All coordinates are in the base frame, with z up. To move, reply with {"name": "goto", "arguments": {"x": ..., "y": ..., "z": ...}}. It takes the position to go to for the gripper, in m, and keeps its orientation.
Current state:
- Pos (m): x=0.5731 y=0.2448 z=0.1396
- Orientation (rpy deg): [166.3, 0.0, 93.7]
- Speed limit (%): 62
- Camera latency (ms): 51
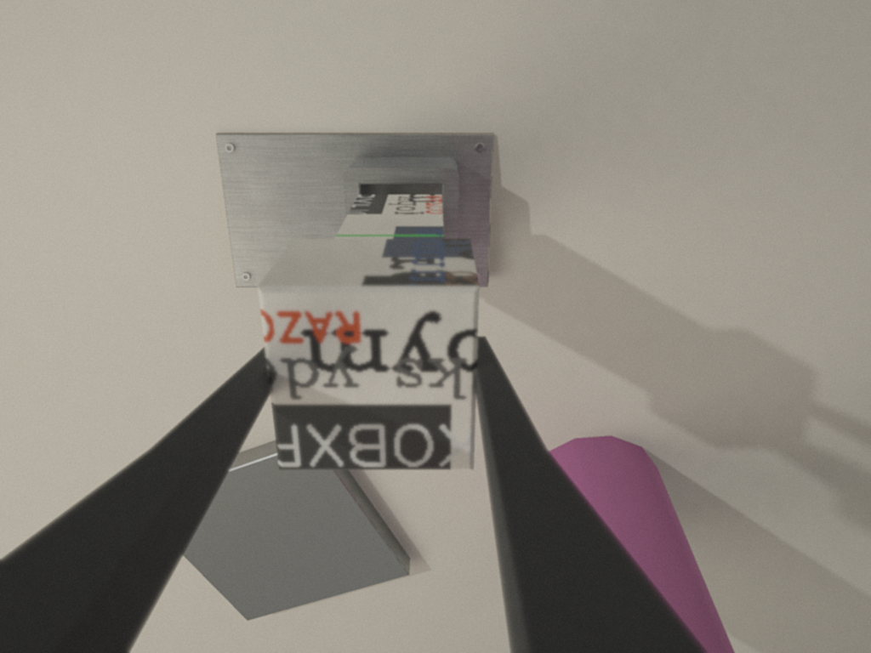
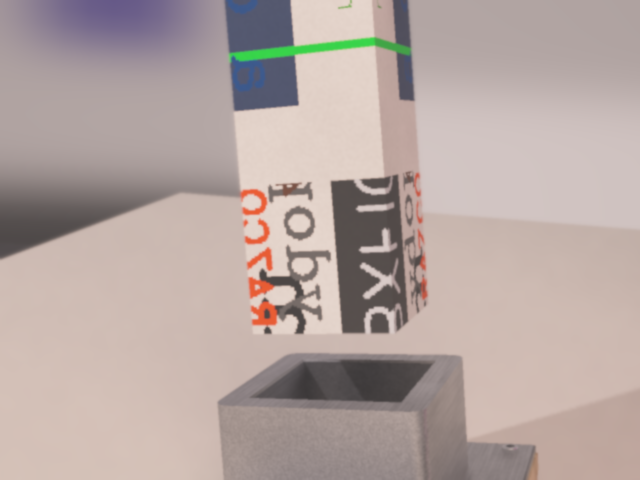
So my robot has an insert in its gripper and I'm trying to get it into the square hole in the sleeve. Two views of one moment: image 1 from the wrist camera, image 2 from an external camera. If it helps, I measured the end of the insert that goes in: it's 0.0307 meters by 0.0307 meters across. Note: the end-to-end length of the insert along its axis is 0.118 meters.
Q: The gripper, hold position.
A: {"name": "goto", "arguments": {"x": 0.5731, "y": 0.2448, "z": 0.1396}}
